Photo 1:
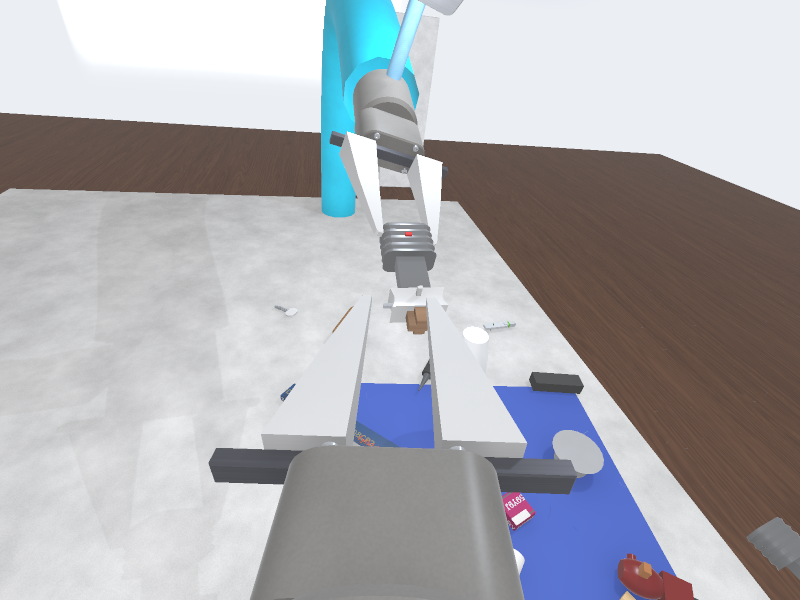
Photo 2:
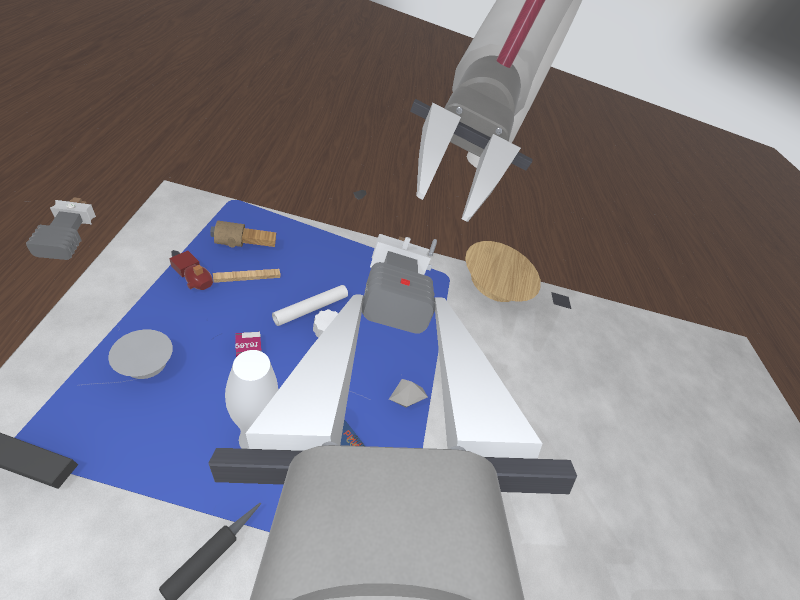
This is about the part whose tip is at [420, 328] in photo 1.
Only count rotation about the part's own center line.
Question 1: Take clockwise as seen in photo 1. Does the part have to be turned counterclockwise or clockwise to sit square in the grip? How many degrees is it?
clockwise, 16 deg
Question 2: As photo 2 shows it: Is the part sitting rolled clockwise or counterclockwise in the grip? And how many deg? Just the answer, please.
clockwise, 16 deg
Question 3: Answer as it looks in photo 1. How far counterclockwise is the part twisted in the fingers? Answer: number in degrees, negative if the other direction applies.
+16
